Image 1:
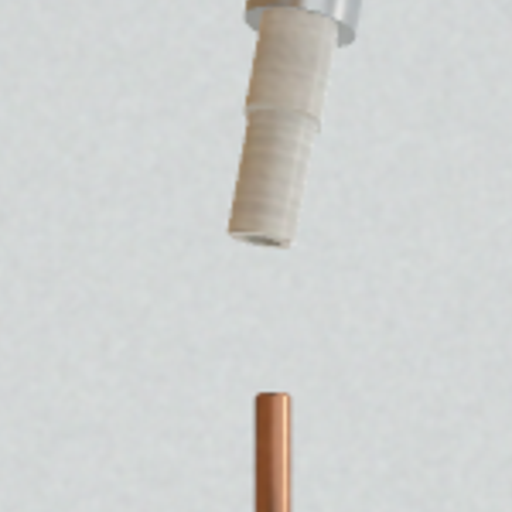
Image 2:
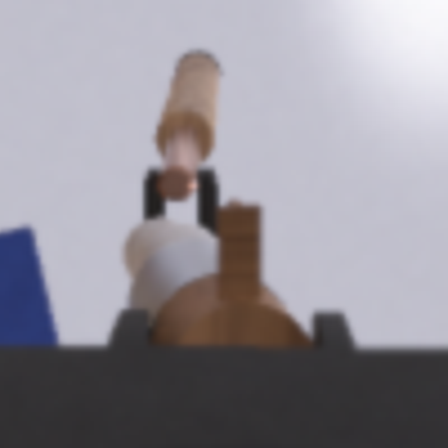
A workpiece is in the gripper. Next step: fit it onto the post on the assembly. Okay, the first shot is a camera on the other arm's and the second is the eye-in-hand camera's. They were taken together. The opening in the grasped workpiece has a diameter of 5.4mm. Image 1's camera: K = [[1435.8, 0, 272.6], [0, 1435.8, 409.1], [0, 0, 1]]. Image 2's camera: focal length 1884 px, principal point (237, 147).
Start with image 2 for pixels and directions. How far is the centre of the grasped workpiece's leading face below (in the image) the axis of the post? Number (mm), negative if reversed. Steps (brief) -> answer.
Leading end at (158, 253), post at (176, 184)
Gap along the axis ≈ 19.5 mm
Pushed straight on, it lands at (164, 225)
Its miss has a component of 40.7 px toward the bottom of the picture
Scale that way ≈ 7.34 px/mm
Offset = 40.7 / 7.34 = 5.5 mm
So: 5.5
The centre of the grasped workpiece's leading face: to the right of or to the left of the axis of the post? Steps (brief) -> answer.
Leading end at (158, 253), post at (176, 184)
Gap along the axis ≈ 19.5 mm
Pushed straight on, it lands at (164, 225)
Its miss has a component of 12.3 px to the left
Scale that way ≈ 7.44 px/mm
Offset = 12.3 / 7.44 = 1.7 mm
So: left
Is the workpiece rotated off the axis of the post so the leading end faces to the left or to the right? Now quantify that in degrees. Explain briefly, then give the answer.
Leading end at (158, 253)
30 mm back along its center line: (196, 309)
If it were straight, that would be at (147, 307)
The difference has a component of 49.0 px to the right
At about 9.2 px/mm, that's 49.0 / 9.2 = 5.3 mm
Its tail end leans asin(5.3 / 30) = 10° that way, so its leading end points to the left
So: left, 10 degrees
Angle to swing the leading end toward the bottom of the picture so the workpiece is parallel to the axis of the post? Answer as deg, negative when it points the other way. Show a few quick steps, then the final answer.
Leading end at (158, 253)
30 mm back along its center line: (196, 309)
If it were straight, that would be at (147, 307)
The difference has a component of 3.1 px toward the bottom of the picture
At about 9.0 px/mm, that's 3.1 / 9.0 = 0.3 mm
Its tail end leans asin(0.3 / 30) = 1° that way, so its leading end points toward the top of the picture
So: 1
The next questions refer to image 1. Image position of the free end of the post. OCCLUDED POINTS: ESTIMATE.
(273, 393)
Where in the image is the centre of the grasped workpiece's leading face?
(260, 240)
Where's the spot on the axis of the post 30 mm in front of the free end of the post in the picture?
(273, 172)
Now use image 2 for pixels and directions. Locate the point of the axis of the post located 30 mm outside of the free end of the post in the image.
(168, 224)
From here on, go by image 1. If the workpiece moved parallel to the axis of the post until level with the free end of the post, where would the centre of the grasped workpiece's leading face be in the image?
(260, 389)
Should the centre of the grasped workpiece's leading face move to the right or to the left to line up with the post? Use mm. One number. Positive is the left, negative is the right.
-1.6
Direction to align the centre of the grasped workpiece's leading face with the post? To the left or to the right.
right
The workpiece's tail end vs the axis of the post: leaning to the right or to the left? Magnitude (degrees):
right, 10 degrees
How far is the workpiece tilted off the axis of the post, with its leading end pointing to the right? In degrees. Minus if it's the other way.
-10
